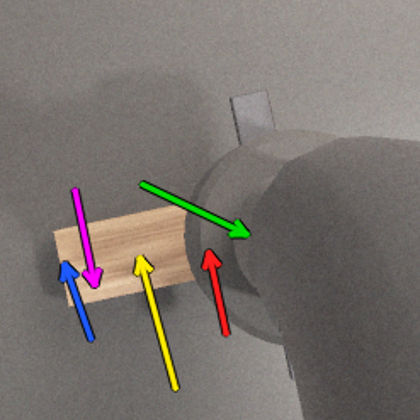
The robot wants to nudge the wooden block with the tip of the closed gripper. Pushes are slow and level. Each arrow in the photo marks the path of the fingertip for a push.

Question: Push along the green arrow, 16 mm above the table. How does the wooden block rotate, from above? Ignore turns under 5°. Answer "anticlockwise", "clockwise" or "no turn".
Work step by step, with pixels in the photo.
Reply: The push goes from (142, 184) to (246, 234).
In the photo, it goes mostly right.
The center of mass is at (139, 250).
The push's line passes above the center of mass.
Pushing right, above the center of mass, turns it clockwise.
Answer: clockwise
